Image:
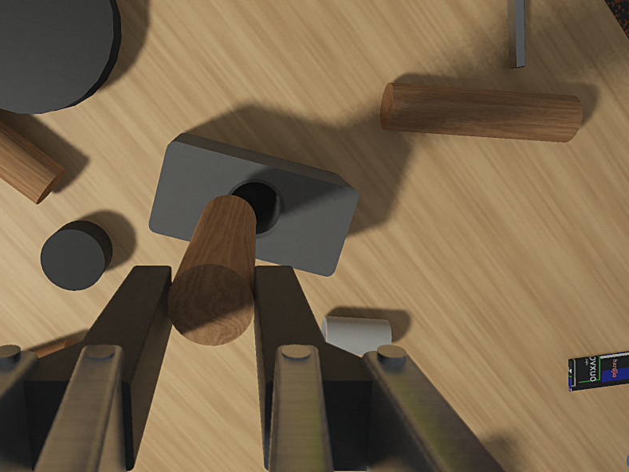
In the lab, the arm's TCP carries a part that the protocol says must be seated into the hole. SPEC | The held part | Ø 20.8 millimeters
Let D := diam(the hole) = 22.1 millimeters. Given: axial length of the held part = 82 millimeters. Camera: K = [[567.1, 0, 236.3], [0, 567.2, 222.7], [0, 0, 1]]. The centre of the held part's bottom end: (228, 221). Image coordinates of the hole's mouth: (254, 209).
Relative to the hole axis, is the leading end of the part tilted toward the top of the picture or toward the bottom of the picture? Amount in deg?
0°
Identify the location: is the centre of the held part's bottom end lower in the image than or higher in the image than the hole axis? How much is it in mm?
Lower, 0.6 mm
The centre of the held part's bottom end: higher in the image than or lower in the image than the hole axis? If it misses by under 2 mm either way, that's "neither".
neither
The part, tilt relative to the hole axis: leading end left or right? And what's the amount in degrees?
Right, 2°
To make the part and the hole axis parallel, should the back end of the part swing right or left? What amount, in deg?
Right, 2°
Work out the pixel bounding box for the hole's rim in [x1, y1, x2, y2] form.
[227, 182, 281, 235]
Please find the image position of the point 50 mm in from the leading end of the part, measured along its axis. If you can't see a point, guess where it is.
(219, 263)
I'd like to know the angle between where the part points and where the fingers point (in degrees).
2°
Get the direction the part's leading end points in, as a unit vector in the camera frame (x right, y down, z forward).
[0.04, -0.25, 0.97]
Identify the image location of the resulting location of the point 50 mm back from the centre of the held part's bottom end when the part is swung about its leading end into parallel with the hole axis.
(226, 262)
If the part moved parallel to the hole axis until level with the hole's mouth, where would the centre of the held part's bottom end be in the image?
(229, 210)
